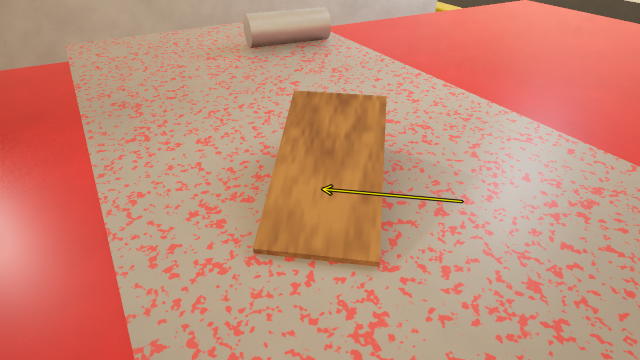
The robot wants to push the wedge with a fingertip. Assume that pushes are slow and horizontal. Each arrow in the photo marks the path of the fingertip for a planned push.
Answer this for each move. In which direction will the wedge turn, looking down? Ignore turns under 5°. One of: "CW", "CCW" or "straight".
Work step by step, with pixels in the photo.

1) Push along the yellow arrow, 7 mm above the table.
Center of mass: (332, 157)
Path: (462, 201) to (323, 189)
Looking along the push, its line passes 23 mm left of the center of mass.
Pushing on the left turns it clockwise.
Answer: CW
